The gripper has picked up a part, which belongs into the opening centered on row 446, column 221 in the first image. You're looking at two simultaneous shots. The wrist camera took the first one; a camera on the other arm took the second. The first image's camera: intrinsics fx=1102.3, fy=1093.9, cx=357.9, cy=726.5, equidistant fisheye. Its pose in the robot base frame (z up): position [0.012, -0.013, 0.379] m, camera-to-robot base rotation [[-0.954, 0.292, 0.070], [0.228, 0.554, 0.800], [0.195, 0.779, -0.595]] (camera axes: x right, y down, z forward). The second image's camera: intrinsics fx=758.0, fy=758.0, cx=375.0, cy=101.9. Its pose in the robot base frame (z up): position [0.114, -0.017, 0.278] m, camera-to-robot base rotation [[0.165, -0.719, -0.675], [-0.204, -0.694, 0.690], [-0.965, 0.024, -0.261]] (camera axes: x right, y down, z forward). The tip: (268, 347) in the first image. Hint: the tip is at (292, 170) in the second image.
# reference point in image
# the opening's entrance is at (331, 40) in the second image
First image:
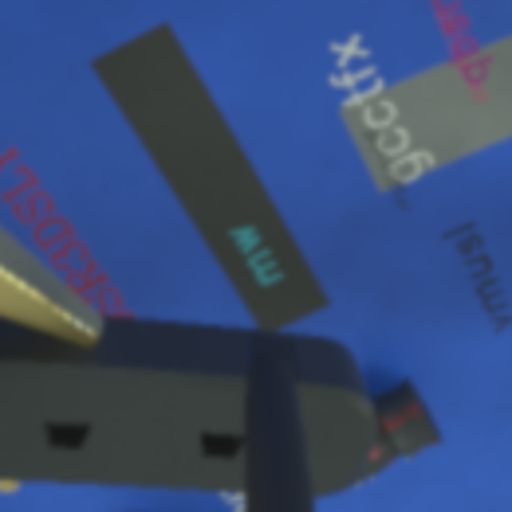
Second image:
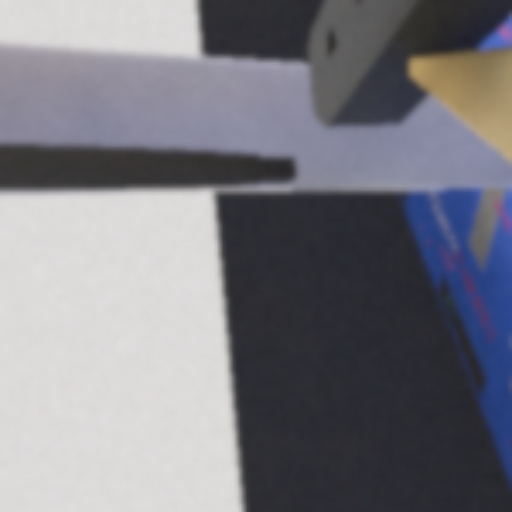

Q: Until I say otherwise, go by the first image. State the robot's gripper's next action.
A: Tilt the part's rear end 5° to the right, pivoting on its tip. Roll it 4° anticlockwise, as seen from its rear end. Move the part 8.9 mm to the left and 20.7 mm further from the camera. Then push it straight in.
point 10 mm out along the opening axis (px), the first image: (228, 488)
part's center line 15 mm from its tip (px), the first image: (272, 415)
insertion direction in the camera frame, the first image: [-0.19, -0.78, 0.60]
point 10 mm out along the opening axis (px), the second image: (274, 41)
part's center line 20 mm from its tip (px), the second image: (168, 168)
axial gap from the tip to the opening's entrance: 8.4 mm
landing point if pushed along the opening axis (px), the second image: (341, 167)
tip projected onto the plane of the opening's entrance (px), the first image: (260, 315)
